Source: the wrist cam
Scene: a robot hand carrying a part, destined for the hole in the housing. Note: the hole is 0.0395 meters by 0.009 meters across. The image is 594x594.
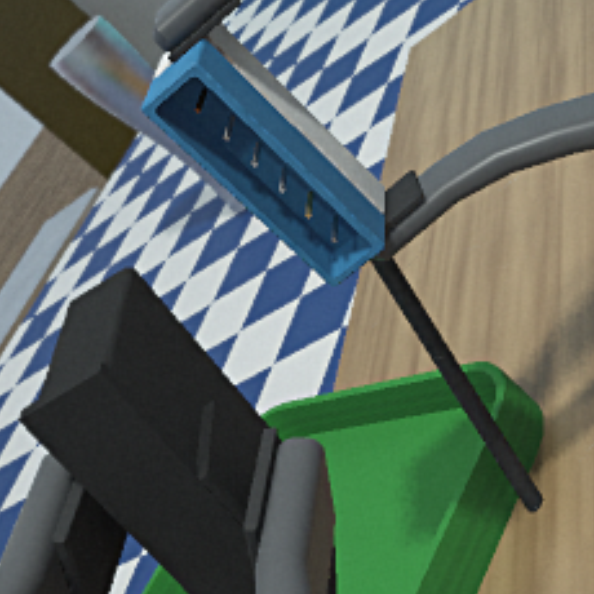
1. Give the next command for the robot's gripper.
Tilt the part's tail end 3 degrees left and 4 degrees to the far side, pivoting on its leading end. Turn it 9 degrees counterclockwise, as seen from its tail end. Move the part 0.002 m right and 0.002 m to the far side. Then slide it straight in.

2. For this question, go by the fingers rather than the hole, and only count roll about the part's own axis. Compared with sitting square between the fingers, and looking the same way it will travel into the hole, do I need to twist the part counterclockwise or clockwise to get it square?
clockwise
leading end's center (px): (208, 408)
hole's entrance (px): (267, 181)
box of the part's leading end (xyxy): [65, 262, 335, 536]
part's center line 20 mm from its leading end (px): (197, 513)
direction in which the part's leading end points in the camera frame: [-0.17, -0.46, 0.87]
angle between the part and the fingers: 9 degrees
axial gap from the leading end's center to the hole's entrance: 0.064 m
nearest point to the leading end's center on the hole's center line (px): (224, 422)
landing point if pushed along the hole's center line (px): (256, 169)
